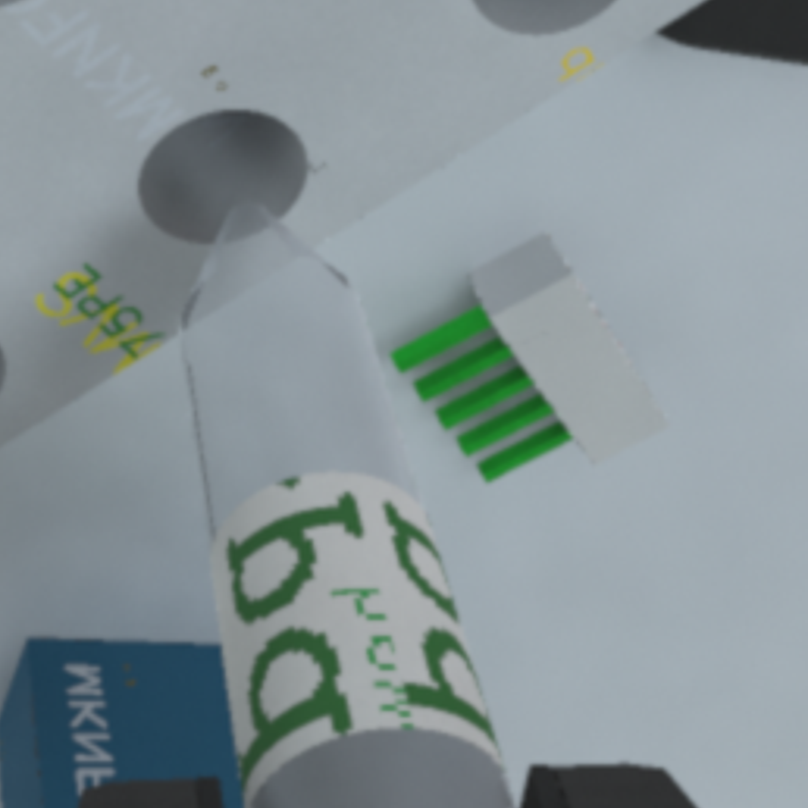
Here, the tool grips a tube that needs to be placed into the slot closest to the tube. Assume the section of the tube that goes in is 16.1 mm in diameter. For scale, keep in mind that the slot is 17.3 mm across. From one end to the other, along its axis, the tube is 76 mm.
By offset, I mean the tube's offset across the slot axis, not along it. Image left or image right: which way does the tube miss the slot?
Image right
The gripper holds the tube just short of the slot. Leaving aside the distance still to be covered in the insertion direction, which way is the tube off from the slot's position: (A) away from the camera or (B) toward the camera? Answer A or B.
B
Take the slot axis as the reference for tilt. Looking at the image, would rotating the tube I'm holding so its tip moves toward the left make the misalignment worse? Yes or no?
No
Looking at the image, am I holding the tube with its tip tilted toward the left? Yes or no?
No
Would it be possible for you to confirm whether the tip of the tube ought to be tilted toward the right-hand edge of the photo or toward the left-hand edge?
It ought to be tilted toward the left-hand edge.
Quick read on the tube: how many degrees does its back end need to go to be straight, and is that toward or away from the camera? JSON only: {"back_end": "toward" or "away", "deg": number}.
{"back_end": "away", "deg": 4.6}
